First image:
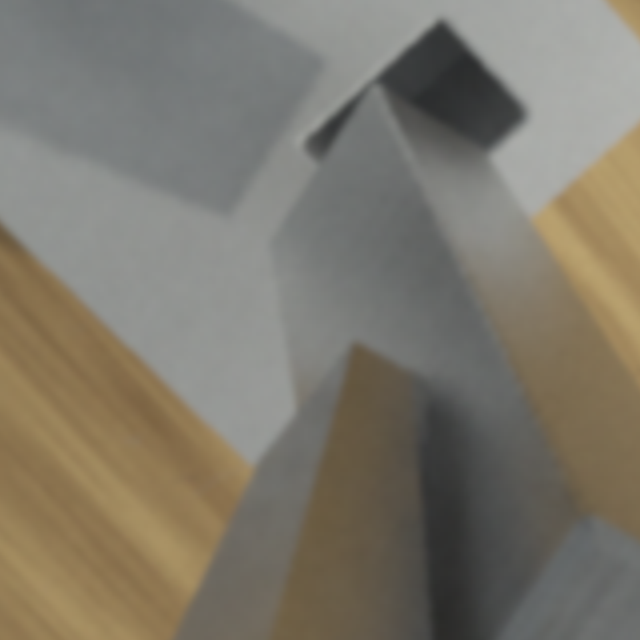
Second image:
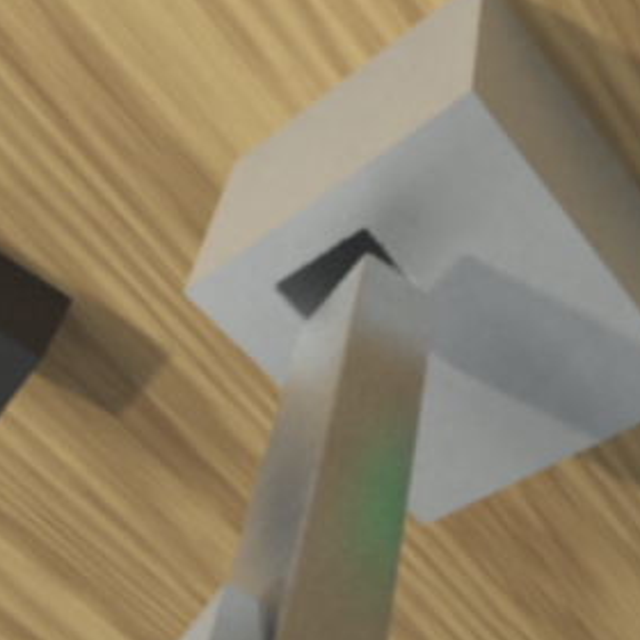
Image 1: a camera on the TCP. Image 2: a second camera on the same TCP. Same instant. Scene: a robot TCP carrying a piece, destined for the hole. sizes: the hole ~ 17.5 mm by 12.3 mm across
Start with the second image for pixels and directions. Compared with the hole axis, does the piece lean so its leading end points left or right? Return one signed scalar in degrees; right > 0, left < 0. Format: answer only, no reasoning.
1.0
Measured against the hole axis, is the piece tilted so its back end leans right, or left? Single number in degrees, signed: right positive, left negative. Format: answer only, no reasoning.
-1.0
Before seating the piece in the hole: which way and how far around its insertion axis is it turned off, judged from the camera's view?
counterclockwise 15.3°
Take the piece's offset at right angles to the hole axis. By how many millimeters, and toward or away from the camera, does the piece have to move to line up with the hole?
4 mm away from the camera.
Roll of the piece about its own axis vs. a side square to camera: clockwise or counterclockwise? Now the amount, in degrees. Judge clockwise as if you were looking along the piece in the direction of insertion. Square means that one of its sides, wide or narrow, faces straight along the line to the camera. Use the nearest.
25.3° clockwise
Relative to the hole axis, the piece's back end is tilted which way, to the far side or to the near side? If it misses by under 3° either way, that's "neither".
neither
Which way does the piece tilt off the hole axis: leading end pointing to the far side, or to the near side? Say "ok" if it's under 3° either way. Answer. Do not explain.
ok
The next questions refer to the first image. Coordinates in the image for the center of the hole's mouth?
(415, 130)
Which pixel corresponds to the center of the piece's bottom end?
(377, 198)
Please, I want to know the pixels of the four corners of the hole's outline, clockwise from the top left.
(298, 145), (441, 17), (529, 115), (389, 240)
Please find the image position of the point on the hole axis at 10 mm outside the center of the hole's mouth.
(426, 153)
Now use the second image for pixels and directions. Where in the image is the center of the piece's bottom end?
(367, 313)
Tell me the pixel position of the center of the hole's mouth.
(345, 287)
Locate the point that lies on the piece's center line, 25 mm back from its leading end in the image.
(342, 429)
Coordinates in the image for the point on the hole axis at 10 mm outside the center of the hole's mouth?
(336, 327)
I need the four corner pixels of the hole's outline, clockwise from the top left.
(274, 287), (364, 227), (417, 287), (327, 342)
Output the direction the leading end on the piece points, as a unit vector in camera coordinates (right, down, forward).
[0.14, -0.68, 0.72]
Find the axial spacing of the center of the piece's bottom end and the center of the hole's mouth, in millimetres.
11
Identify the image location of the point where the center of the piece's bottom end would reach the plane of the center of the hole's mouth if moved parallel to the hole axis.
(375, 269)
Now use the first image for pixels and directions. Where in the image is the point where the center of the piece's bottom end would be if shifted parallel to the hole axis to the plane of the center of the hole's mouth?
(367, 169)
